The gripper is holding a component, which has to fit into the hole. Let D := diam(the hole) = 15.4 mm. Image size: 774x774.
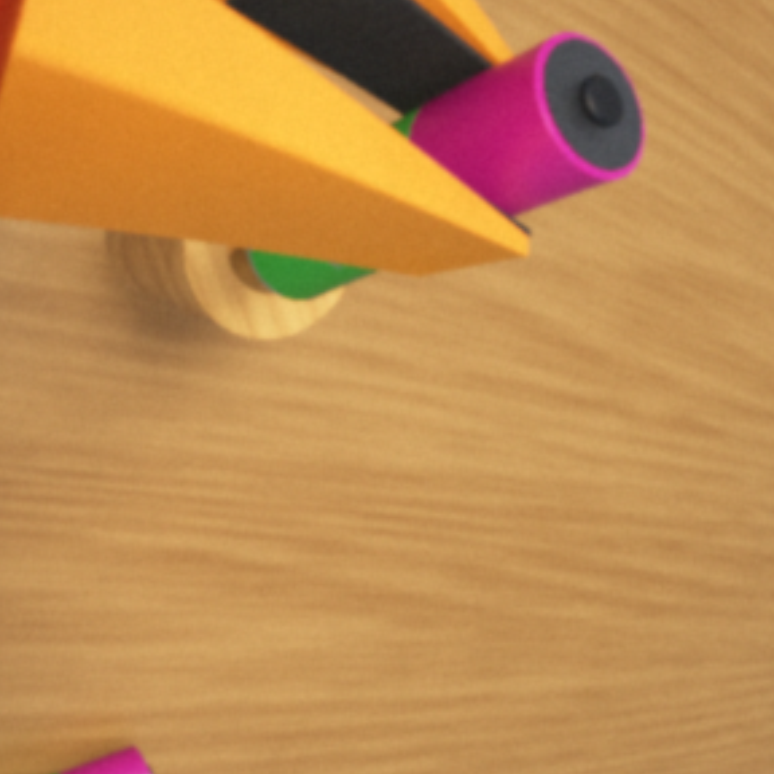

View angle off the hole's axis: 27°
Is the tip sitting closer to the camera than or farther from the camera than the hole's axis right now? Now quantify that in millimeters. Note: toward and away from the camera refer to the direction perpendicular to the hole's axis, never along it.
7.0 mm closer
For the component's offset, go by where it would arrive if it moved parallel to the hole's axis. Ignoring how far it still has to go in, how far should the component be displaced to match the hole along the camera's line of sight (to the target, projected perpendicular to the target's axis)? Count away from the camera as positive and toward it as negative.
+7.0 mm
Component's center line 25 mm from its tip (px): (417, 184)
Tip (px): (294, 247)
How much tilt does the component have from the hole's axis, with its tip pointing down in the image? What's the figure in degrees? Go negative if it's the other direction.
+22
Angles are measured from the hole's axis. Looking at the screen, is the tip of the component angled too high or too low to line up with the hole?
Too low
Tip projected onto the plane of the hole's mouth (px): (232, 235)
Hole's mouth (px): (275, 242)
